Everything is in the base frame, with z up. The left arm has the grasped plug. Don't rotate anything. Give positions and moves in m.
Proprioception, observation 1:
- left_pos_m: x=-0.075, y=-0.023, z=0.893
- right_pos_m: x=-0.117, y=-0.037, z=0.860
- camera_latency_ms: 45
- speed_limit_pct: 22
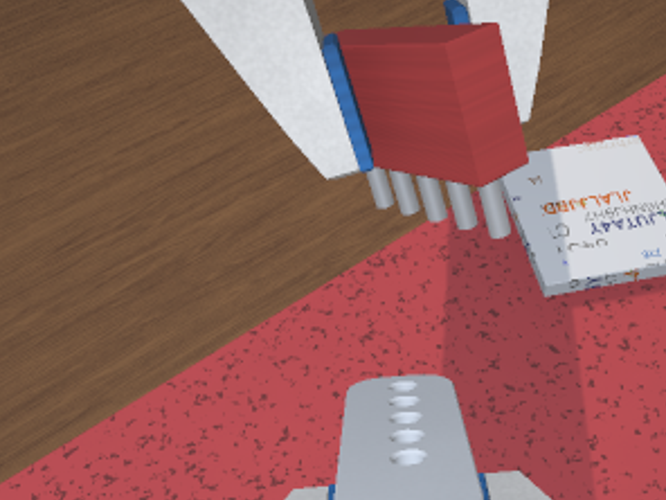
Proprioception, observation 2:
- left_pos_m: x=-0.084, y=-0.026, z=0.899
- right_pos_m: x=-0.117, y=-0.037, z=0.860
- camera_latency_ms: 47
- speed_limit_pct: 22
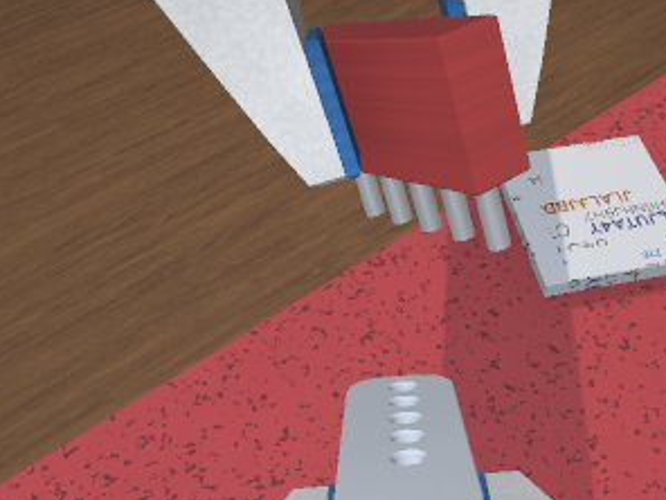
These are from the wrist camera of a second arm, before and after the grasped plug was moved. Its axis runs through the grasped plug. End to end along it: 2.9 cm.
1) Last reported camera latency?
47 ms
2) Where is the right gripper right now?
x=-0.117, y=-0.037, z=0.860
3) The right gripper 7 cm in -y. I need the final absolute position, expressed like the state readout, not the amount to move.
x=-0.117, y=-0.107, z=0.860
